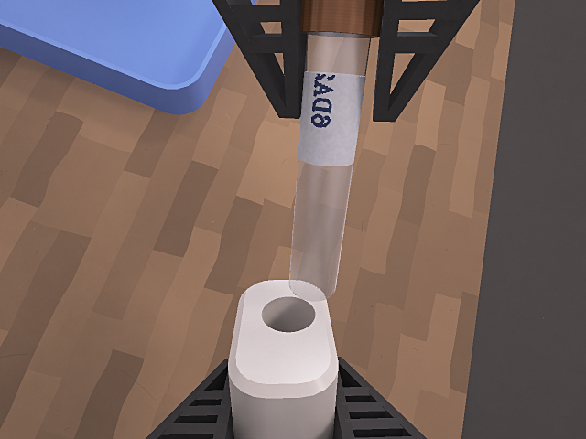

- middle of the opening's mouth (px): x=288, y=313
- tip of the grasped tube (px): x=311, y=288
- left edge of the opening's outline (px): x=261, y=312
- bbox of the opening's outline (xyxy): [261, 296, 315, 332]
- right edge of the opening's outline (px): x=315, y=313
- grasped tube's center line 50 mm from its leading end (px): x=336, y=56
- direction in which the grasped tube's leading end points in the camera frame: [-0.07, 0.91, 0.41]
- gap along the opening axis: 8.0 mm
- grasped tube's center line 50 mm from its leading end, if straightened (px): x=319, y=55
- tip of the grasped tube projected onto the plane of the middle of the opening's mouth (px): x=311, y=315
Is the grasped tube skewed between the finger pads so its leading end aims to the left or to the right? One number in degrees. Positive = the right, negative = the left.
-4
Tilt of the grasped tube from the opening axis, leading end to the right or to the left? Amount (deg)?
left, 3°
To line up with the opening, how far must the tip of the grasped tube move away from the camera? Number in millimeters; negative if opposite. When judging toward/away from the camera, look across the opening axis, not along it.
0.5
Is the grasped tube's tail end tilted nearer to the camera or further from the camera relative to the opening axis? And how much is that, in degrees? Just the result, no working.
0°
